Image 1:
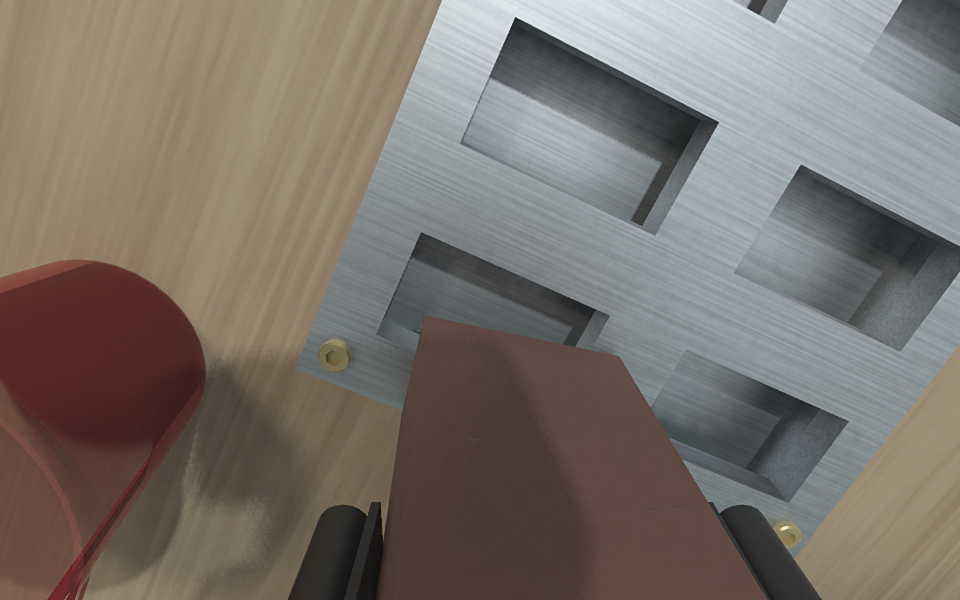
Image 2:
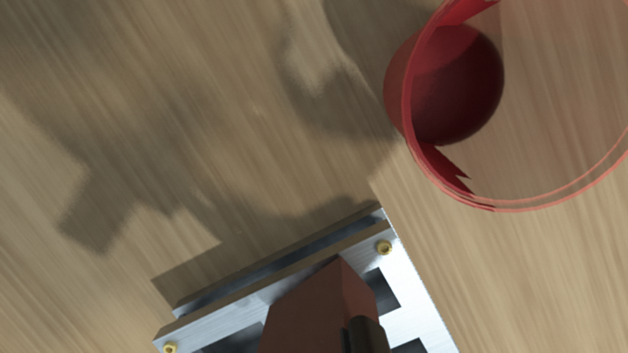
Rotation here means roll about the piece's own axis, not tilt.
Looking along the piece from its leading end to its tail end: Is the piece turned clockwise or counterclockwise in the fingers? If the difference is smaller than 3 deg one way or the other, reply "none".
counterclockwise
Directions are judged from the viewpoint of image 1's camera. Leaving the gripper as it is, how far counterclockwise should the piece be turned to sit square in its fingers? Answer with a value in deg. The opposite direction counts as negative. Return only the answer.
+14
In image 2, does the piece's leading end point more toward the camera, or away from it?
away
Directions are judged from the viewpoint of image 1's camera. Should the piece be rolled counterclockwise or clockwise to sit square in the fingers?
counterclockwise
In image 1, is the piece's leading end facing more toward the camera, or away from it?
away
